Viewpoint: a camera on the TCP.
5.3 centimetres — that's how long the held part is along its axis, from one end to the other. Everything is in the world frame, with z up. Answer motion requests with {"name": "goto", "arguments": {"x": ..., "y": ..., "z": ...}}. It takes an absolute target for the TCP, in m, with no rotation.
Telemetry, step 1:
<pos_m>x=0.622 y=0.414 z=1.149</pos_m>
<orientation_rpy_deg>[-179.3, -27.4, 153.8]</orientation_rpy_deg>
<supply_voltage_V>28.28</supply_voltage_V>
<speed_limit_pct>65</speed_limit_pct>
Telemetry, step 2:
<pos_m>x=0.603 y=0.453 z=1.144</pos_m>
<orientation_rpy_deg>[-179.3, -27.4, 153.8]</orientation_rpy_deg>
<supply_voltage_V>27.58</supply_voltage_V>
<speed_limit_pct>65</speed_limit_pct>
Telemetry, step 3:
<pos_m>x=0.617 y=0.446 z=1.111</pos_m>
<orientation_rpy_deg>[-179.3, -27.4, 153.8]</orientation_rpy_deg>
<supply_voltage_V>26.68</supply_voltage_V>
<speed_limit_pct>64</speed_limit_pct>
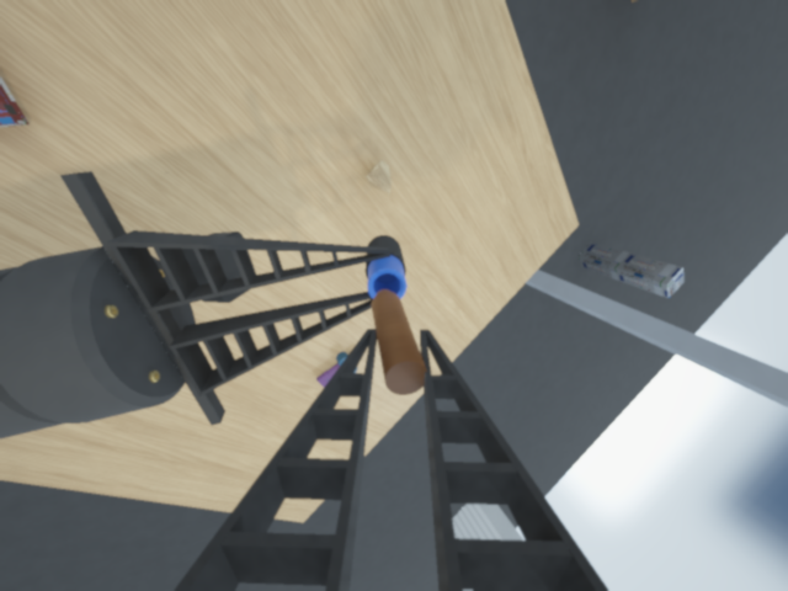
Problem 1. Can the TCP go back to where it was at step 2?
{"name": "goto", "arguments": {"x": 0.603, "y": 0.453, "z": 1.144}}
